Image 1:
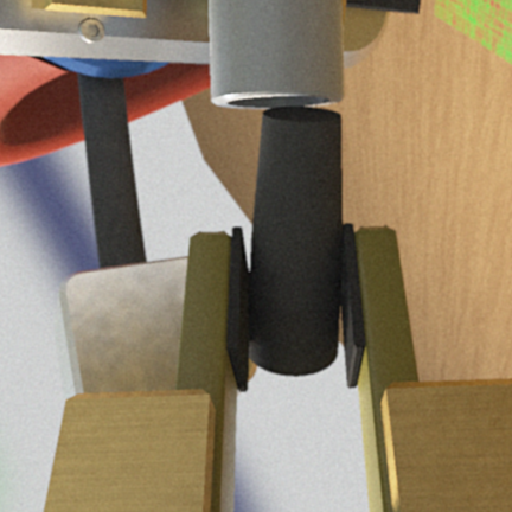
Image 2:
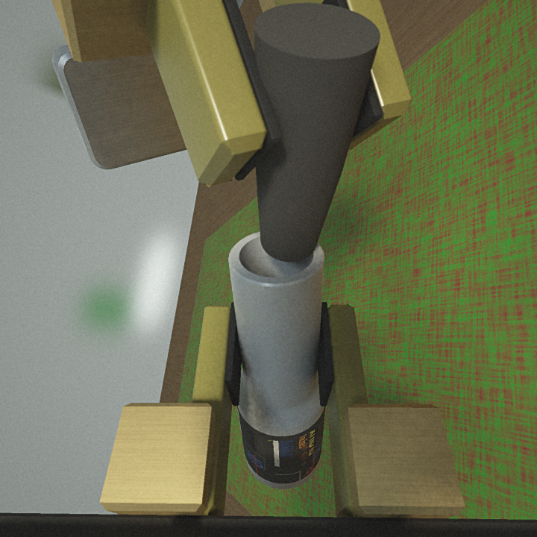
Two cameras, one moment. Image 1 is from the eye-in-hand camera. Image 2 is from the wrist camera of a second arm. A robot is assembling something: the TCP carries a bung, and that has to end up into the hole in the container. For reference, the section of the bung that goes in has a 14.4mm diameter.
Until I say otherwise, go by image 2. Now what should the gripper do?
Swing the bung's rear end 5° left and 16° away from the camera, pivoting on its tip. Shift the bung 2.6 mm left and 2.4 mm towards the camera. Then push it straight in.
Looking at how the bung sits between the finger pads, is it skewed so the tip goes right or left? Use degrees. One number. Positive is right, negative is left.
4
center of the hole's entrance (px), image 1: (278, 102)
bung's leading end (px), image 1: (302, 113)
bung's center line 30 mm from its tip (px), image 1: (294, 296)
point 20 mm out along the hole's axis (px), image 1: (282, 237)
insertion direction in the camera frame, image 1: [-0.03, -1.00, 0.00]
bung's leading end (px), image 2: (288, 239)
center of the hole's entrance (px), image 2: (276, 253)
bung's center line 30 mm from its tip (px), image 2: (307, 102)
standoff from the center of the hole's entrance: 1.9 mm
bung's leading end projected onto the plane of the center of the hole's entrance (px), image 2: (288, 247)
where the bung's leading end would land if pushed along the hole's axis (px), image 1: (301, 101)
